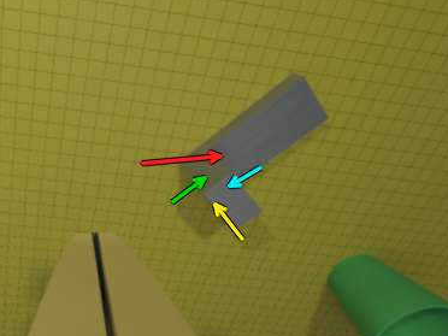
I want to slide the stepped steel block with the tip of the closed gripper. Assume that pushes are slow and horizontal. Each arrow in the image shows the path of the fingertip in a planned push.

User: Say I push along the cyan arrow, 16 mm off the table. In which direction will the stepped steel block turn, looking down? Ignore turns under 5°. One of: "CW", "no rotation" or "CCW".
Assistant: CW
